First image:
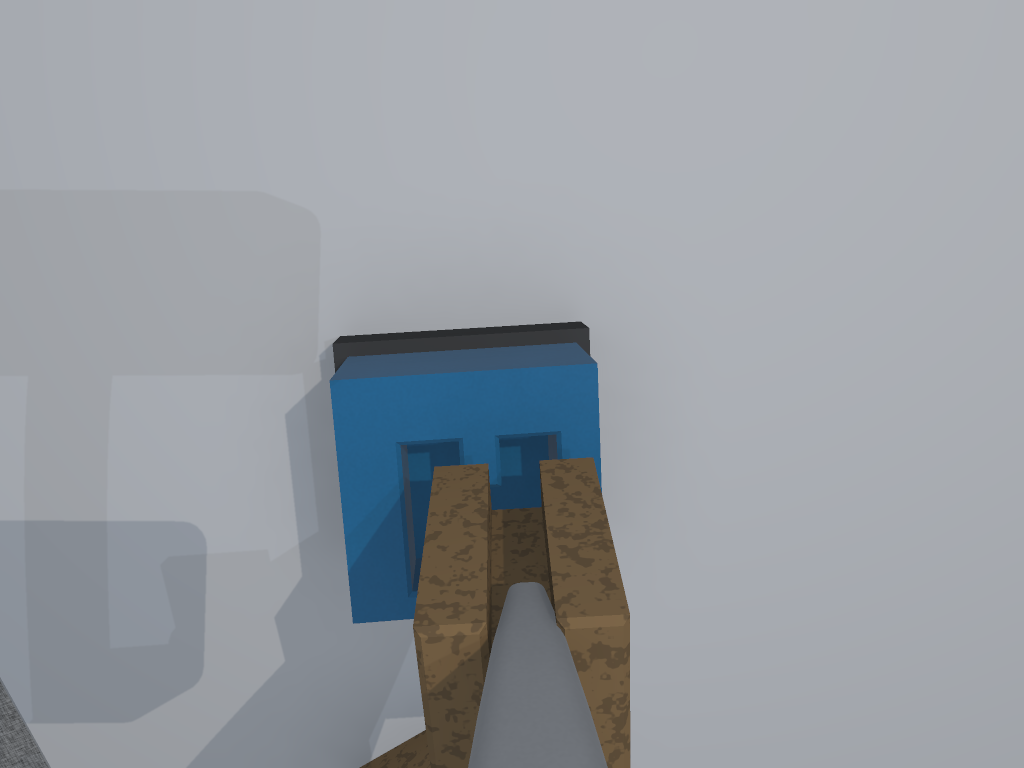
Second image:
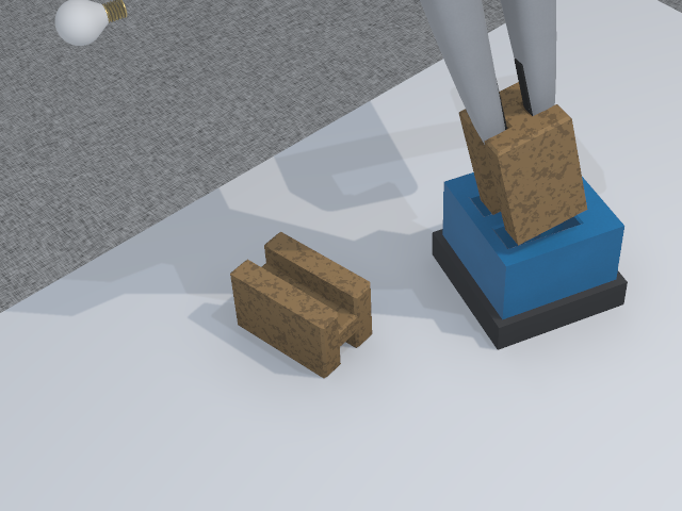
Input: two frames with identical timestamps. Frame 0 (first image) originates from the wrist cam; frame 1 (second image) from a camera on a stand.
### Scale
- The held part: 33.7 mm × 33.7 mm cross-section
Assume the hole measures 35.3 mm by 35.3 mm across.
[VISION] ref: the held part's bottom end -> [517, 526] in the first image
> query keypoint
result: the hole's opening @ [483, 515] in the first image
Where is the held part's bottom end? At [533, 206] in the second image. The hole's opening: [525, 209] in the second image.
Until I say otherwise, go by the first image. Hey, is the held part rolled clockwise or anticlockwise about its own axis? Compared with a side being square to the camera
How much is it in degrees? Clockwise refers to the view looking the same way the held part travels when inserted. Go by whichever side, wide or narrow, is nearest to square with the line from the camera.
anticlockwise, 0.6°
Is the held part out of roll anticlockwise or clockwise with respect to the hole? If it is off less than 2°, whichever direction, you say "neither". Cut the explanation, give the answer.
neither
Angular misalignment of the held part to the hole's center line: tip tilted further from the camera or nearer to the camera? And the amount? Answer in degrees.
nearer, 11.5°
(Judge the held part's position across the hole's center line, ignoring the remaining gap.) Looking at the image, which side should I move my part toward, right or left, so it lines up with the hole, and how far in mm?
Left, 7.2 mm
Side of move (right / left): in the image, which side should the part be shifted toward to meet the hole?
Left
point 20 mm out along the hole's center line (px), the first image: [487, 548]
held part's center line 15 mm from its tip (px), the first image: [519, 566]
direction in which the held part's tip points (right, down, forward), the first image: [-0.02, -0.39, 0.92]
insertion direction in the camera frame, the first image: [-0.07, -0.19, 0.98]
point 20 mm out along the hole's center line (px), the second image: [527, 175]
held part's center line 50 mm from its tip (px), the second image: [515, 121]
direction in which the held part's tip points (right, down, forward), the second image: [0.25, 0.66, 0.70]
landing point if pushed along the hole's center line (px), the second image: [532, 220]
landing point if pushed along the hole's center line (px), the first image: [515, 514]
